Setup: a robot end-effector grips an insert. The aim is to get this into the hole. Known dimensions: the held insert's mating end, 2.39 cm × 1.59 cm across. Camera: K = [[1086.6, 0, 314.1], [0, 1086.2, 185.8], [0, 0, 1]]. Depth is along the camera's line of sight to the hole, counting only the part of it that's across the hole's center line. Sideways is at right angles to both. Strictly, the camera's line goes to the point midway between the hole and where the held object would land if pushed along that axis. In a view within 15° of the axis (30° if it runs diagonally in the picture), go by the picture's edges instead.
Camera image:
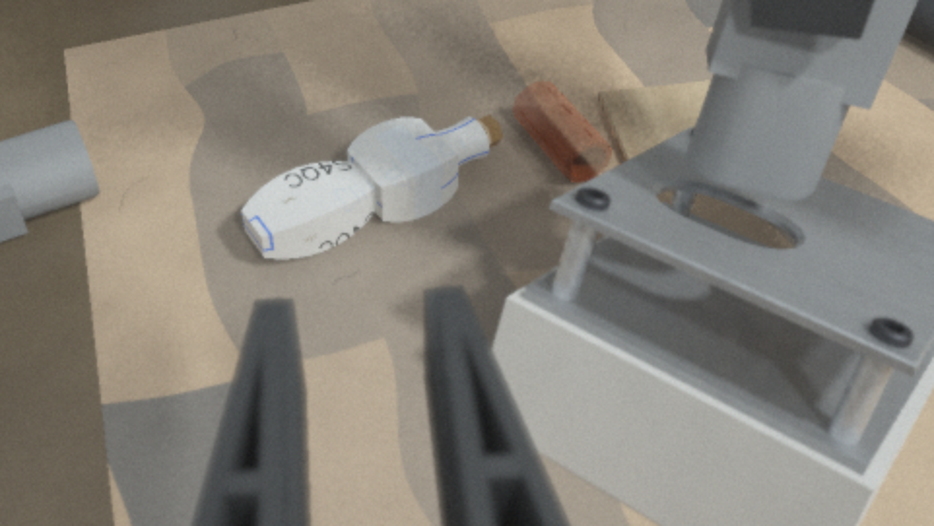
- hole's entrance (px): [727, 212]
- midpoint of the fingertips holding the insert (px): [814, 14]
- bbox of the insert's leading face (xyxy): [687, 151, 808, 200]
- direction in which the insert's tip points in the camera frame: [-0.15, 0.87, 0.47]
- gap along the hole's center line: 0.0083 m
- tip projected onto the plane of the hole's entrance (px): [732, 213]
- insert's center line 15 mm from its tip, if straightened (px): [774, 102]
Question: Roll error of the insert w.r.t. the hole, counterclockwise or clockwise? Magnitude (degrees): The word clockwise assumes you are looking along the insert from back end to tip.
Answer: 24° counterclockwise
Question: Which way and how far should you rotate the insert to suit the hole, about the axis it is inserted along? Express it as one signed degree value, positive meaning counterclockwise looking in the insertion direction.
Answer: -24°
